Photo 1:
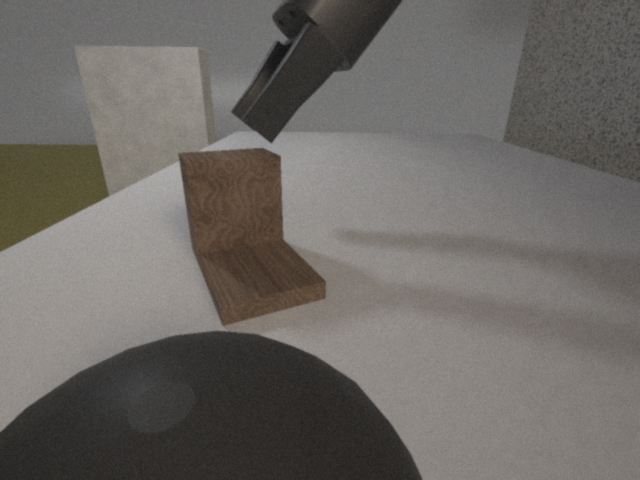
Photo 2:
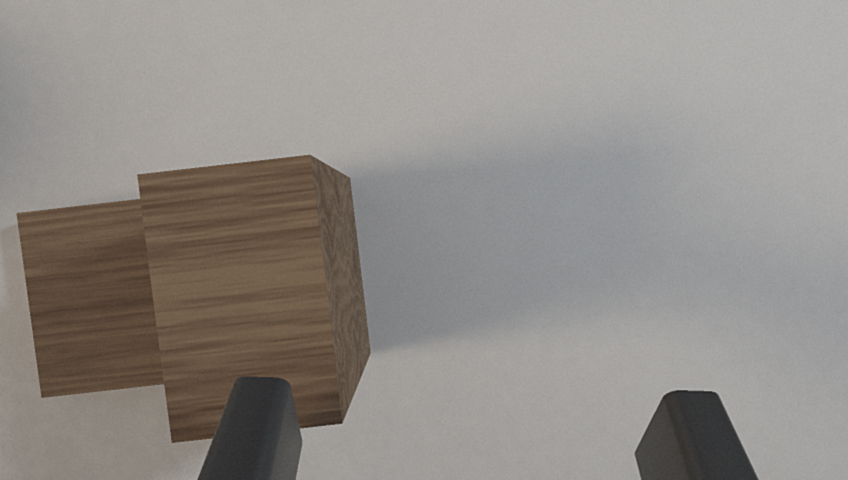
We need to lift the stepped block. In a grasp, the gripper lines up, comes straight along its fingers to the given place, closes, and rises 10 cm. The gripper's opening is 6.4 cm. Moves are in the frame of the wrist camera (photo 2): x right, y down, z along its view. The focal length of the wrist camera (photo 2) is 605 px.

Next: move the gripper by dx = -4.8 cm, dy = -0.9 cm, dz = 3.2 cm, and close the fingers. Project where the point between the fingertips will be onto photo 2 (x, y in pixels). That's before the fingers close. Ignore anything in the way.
[257, 339]

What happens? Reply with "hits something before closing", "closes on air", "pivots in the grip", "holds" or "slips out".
holds
